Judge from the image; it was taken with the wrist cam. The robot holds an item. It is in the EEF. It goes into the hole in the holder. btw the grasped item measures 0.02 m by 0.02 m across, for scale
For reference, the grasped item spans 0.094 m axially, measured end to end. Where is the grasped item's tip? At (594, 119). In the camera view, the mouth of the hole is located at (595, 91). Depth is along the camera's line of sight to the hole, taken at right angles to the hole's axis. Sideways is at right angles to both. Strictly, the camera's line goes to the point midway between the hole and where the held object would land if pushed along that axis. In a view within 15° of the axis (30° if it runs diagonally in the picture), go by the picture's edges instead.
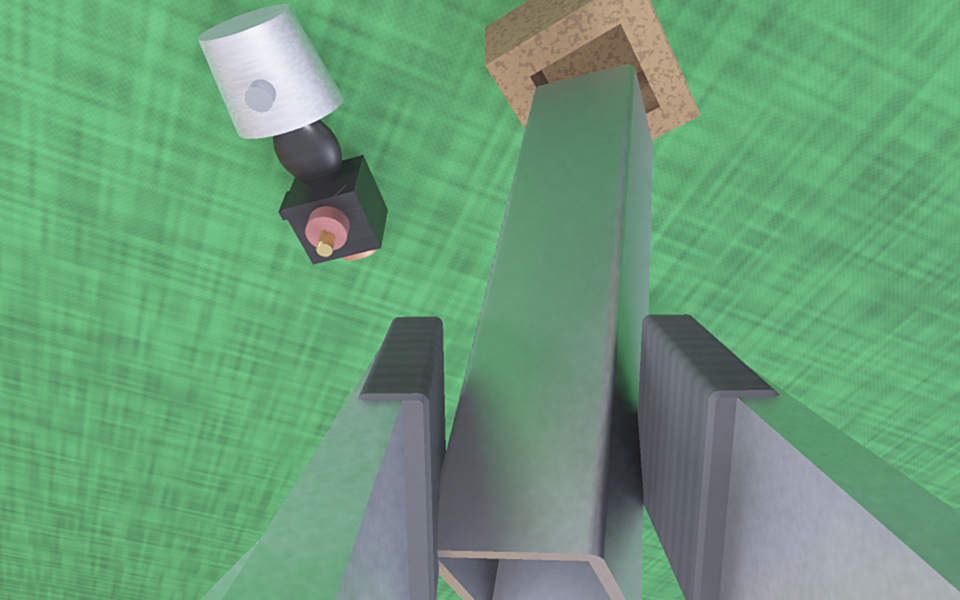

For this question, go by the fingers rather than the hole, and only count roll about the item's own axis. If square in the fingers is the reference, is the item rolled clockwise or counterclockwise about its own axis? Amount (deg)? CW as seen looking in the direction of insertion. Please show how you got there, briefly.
Across its tip, its midline runs from (547, 129) to (644, 108)
Square in the fingers, that would run from (545, 114) to (644, 124)
So it's rolled about 21° counterclockwise
Answer: counterclockwise, 21 degrees
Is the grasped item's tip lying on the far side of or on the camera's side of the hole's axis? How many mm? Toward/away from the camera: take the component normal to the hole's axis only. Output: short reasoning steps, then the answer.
Tip at (594, 119), hole at (595, 91)
Gap along the axis ≈ 10.6 mm
Pushed straight in, it lands at (588, 96)
Its miss has a component of 2.4 px away from the camera
Scale that way ≈ 4.36 px/mm
Offset = 2.4 / 4.36 = 0.6 mm
Answer: far side, 0.6 mm
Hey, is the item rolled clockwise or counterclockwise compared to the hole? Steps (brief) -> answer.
Across its tip, its midline runs from (547, 129) to (644, 108)
Matched to the hole, that would run from (550, 137) to (641, 99)
So it's rolled about 11° clockwise
Answer: clockwise
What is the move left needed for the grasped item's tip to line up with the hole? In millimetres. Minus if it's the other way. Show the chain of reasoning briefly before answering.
Tip at (594, 119), hole at (595, 91)
Gap along the axis ≈ 10.6 mm
Pushed straight in, it lands at (588, 96)
Its miss has a component of 8.8 px left
Scale that way ≈ 4.85 px/mm
Offset = 8.8 / 4.85 = 1.8 mm
Answer: -1.8
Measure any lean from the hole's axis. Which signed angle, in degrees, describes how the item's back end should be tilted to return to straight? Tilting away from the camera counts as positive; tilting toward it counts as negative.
-3°
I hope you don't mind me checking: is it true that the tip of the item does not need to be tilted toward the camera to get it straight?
Yes
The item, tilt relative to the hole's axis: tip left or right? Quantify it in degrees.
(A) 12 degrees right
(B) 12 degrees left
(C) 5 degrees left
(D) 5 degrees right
A
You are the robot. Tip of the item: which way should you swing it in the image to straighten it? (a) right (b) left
b
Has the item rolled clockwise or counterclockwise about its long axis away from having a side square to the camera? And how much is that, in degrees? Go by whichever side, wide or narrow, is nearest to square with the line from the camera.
counterclockwise, 20 degrees
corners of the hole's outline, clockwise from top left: (529, 76), (620, 23), (660, 106), (574, 152)
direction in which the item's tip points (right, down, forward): [0.18, -0.73, 0.66]
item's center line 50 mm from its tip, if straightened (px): (637, 274)
